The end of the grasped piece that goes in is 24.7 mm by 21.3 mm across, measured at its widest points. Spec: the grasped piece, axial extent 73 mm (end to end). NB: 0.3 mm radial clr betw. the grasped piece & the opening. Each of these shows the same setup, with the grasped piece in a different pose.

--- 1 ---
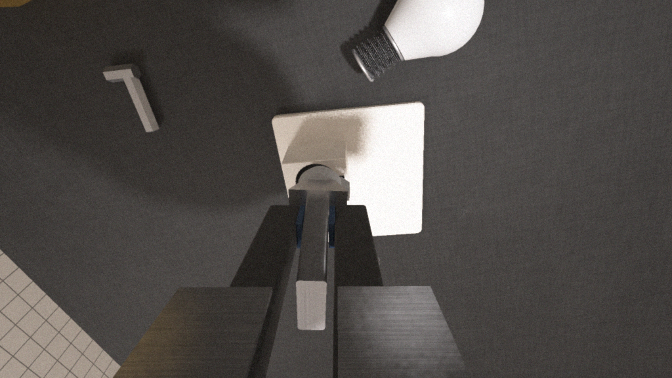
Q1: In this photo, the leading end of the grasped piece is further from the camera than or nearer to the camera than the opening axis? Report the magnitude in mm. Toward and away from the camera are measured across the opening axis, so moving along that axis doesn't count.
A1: Nearer, 4.3 mm

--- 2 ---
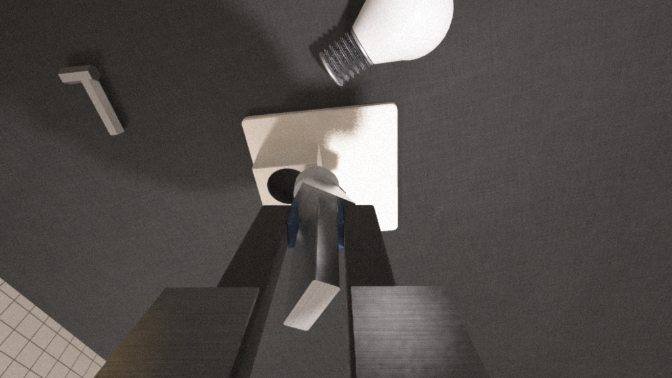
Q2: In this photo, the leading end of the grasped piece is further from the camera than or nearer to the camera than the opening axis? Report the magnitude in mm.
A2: Nearer, 7.3 mm

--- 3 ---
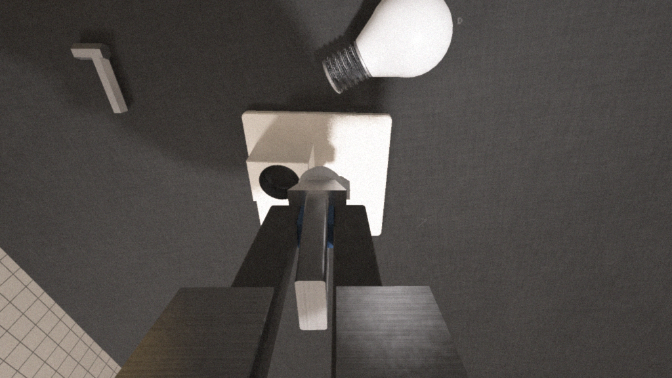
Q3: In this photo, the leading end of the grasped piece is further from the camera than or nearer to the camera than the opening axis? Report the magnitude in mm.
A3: Nearer, 12.9 mm

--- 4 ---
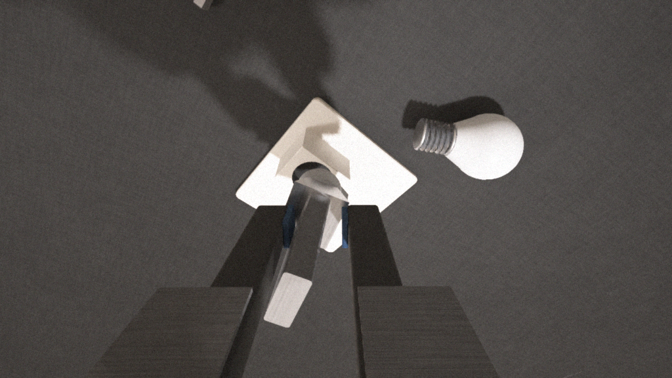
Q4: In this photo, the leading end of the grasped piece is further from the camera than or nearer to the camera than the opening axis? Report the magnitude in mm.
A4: Nearer, 5.8 mm

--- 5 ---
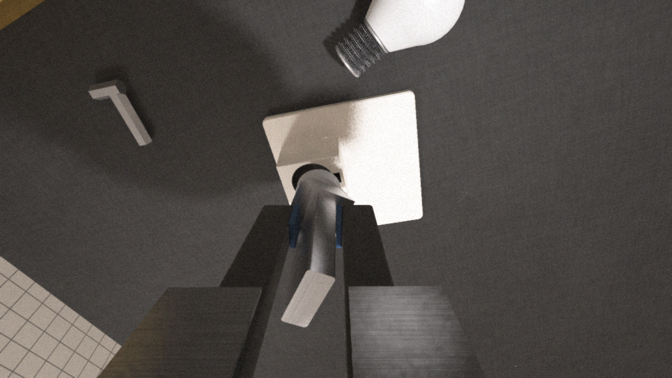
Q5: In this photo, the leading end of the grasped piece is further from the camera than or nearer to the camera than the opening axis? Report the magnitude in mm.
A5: Nearer, 2.5 mm

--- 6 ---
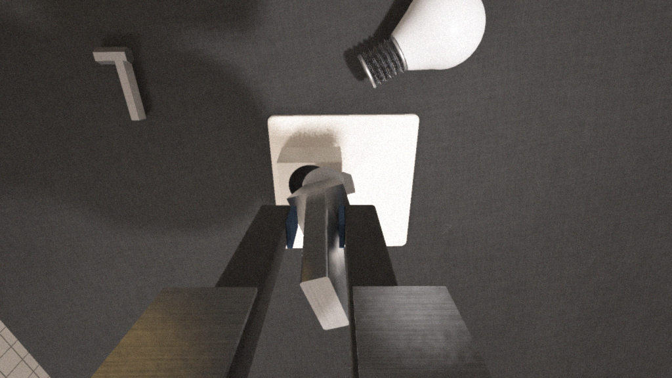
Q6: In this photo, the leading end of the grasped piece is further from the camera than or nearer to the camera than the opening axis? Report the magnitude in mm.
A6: Nearer, 3.5 mm

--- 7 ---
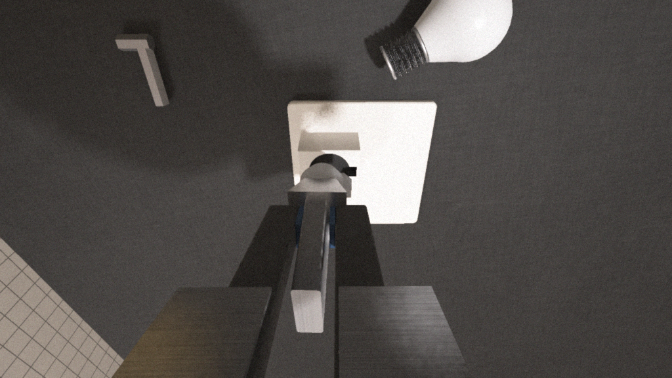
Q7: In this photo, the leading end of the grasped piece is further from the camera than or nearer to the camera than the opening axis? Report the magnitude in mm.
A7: Nearer, 4.2 mm

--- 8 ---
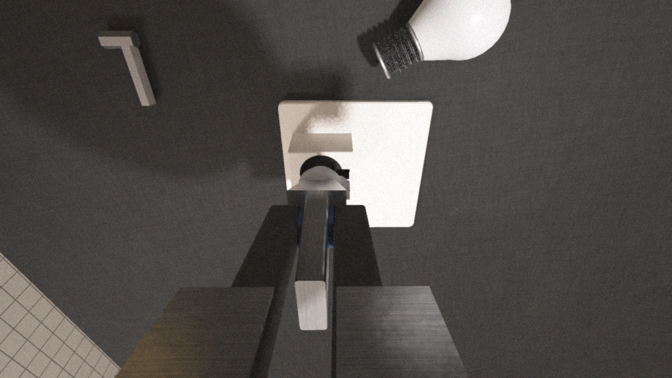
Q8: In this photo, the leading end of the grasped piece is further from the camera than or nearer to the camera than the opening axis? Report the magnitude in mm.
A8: 0.0 mm
